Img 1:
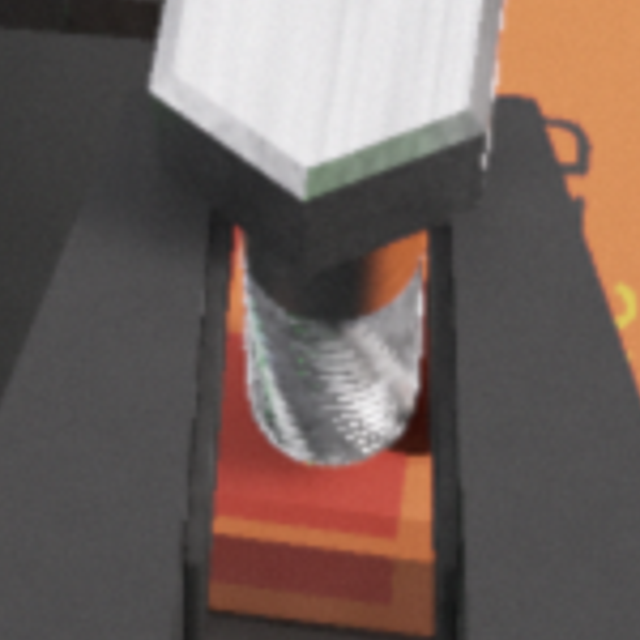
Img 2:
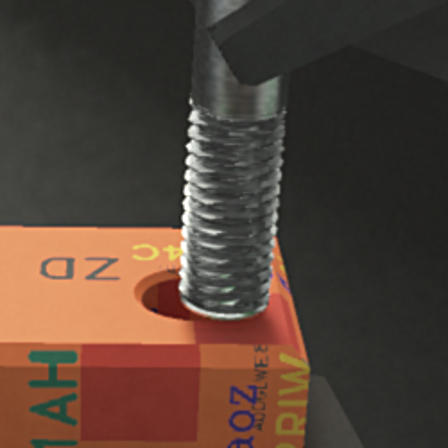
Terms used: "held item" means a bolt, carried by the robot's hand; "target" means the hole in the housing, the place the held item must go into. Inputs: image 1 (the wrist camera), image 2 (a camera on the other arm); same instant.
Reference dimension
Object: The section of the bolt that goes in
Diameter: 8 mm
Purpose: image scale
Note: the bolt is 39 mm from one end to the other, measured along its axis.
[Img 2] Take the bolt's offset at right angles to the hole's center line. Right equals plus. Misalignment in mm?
2.8 mm
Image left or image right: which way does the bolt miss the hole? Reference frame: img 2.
Image right
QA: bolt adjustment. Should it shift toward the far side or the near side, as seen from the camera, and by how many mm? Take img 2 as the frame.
Far side, 3.5 mm
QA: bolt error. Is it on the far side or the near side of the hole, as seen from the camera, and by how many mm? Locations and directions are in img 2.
Near side, 3.5 mm
